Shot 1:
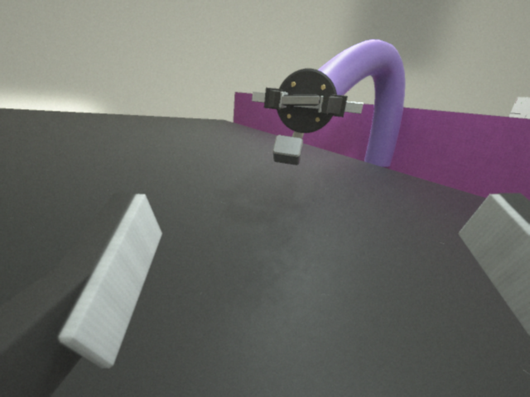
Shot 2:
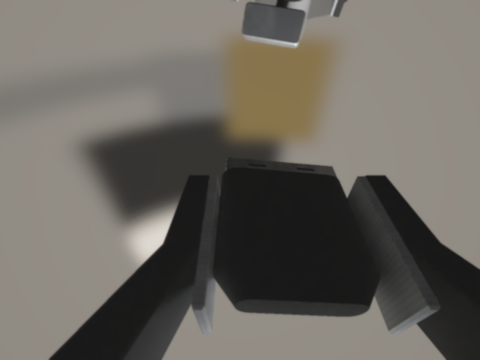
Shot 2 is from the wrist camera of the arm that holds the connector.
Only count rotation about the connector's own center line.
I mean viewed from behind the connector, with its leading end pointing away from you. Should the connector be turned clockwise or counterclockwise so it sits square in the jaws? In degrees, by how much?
counterclockwise, 6°

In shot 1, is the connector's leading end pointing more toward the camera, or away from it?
toward

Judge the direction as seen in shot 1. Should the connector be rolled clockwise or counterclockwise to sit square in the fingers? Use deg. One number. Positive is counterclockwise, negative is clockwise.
-6
